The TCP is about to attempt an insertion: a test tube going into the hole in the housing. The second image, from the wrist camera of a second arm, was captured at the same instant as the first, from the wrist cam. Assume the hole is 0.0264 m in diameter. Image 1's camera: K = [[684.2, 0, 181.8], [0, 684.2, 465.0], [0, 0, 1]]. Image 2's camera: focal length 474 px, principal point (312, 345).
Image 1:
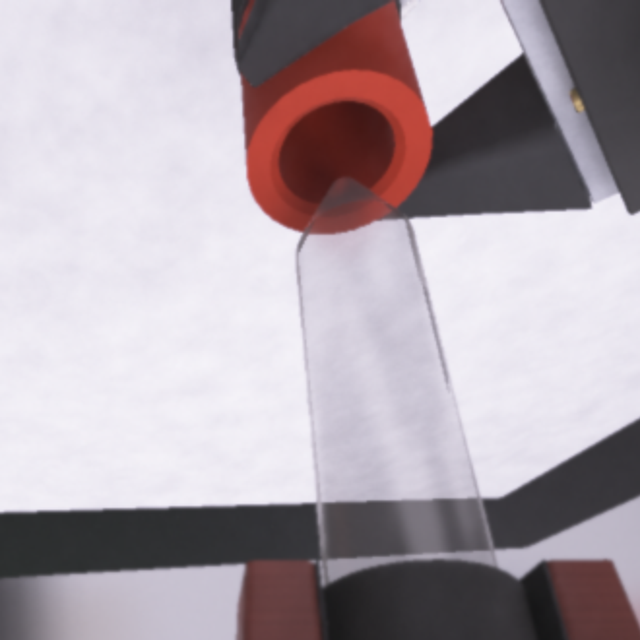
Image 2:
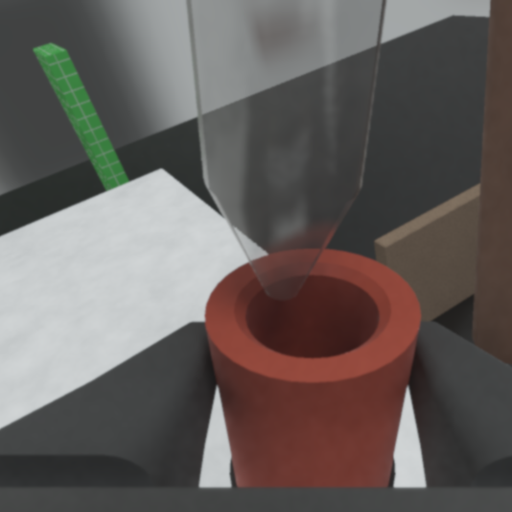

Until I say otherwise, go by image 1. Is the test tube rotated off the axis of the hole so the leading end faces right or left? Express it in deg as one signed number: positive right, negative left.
0
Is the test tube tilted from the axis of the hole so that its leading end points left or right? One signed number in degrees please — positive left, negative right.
0
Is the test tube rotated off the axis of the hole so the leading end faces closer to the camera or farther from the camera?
Farther
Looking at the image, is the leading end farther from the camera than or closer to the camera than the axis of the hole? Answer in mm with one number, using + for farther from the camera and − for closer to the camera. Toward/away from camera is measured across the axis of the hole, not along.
6
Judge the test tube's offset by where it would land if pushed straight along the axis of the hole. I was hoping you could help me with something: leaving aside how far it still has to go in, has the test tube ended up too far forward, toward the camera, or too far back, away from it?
back
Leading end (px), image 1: (344, 189)
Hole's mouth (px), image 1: (336, 161)
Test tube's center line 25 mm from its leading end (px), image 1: (355, 259)
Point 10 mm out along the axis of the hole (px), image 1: (341, 190)
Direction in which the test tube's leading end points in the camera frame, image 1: [0.03, -0.82, 0.57]
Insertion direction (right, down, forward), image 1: [0.01, -0.86, 0.52]
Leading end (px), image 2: (281, 290)
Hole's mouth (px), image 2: (312, 304)
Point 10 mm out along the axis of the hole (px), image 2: (312, 260)
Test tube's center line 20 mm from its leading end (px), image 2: (283, 192)
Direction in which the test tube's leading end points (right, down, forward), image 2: [-0.06, 0.73, 0.69]
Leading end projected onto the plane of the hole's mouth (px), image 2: (282, 298)
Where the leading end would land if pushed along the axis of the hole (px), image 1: (343, 183)
